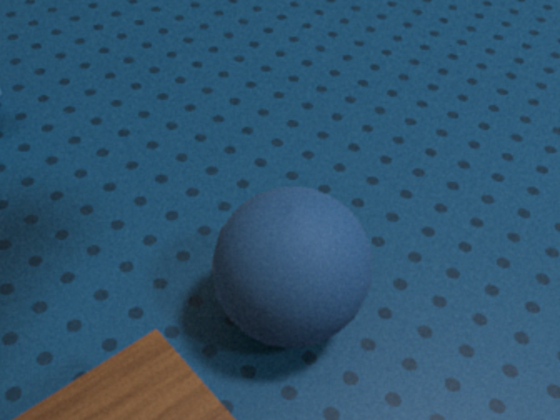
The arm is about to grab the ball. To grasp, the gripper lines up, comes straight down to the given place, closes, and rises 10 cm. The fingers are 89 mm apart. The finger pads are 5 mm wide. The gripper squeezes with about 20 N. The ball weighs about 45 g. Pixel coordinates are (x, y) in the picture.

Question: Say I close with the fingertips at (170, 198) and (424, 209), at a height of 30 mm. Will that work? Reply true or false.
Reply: false
